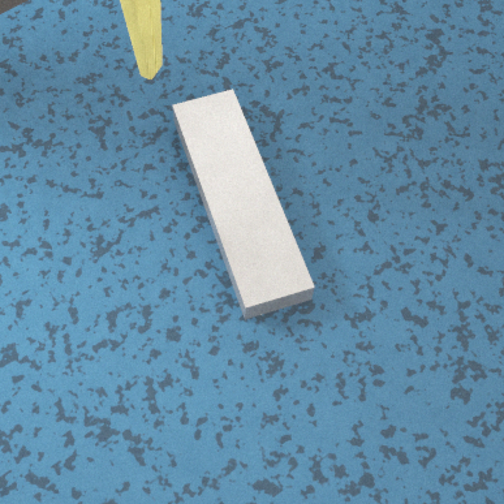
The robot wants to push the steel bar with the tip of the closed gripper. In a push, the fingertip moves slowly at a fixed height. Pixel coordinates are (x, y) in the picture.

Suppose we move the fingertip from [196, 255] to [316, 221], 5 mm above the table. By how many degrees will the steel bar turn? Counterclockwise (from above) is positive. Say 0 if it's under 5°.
44
